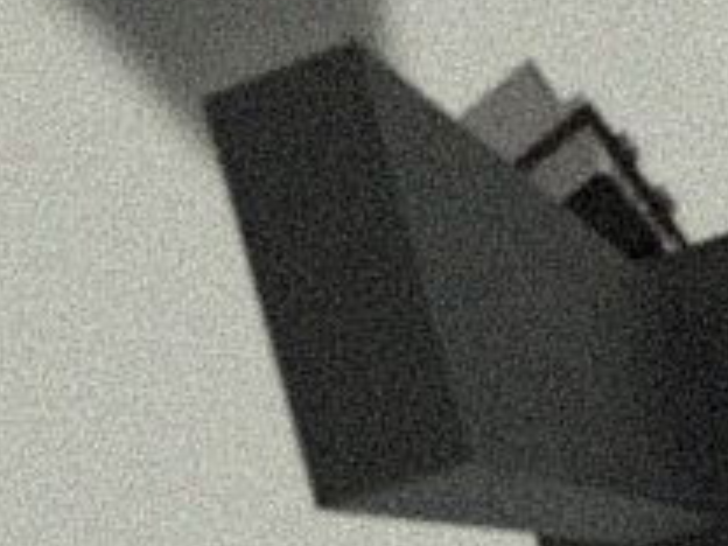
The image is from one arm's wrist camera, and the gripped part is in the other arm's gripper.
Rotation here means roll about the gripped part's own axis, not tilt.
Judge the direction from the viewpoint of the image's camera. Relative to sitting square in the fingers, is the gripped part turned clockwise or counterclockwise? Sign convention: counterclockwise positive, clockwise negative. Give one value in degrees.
-20

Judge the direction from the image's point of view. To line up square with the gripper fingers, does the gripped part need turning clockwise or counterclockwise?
counterclockwise

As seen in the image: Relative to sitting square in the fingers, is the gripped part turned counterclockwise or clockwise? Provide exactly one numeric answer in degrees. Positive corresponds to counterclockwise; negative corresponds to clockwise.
-20
